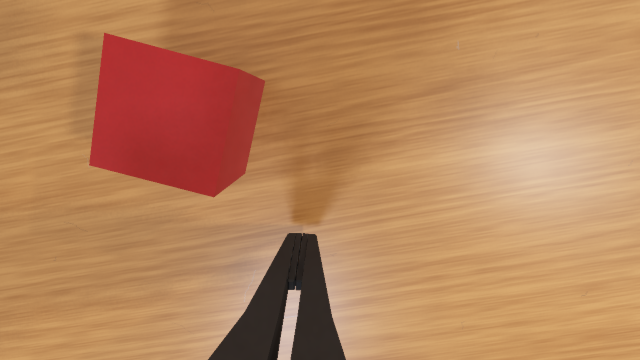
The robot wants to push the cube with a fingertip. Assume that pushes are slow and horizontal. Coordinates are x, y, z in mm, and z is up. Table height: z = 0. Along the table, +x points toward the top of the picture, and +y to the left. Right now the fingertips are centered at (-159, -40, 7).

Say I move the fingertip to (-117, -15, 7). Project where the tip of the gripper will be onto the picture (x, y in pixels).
(235, 136)

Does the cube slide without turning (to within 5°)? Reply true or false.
true

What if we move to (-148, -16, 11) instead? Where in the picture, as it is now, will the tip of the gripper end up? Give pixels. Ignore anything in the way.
(240, 213)

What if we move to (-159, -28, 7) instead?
(272, 236)

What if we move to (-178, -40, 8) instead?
(302, 280)

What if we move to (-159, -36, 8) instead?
(292, 237)
